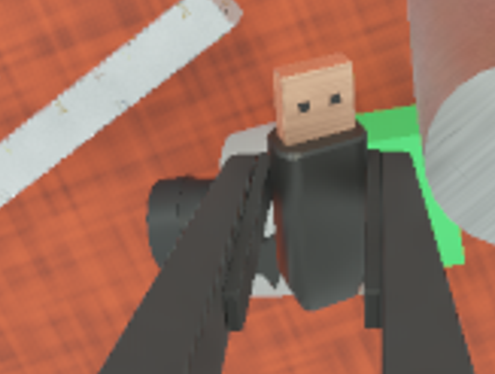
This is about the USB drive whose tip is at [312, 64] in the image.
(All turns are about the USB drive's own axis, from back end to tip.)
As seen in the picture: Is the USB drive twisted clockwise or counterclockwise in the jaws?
Counterclockwise
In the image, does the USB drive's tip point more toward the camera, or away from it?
Toward
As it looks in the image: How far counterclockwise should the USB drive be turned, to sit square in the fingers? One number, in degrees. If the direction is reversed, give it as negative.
-26
